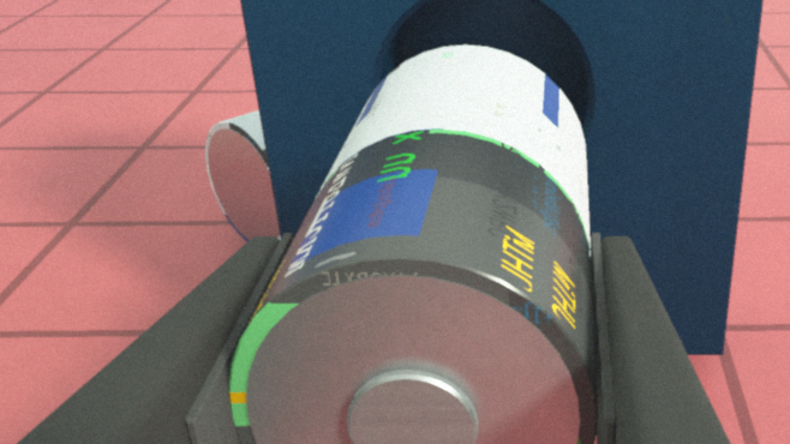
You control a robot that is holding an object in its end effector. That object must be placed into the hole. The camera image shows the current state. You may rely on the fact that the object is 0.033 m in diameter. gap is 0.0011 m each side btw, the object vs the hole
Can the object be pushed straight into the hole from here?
Yes. It's lined up and straight, so push it straight in.
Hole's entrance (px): (484,98)
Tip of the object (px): (471,159)
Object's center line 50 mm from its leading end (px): (428,352)
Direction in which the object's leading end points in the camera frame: [0.01, -0.53, 0.85]
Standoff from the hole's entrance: 26.6 mm
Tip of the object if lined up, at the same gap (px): (472,159)
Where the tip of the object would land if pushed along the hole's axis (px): (483,98)
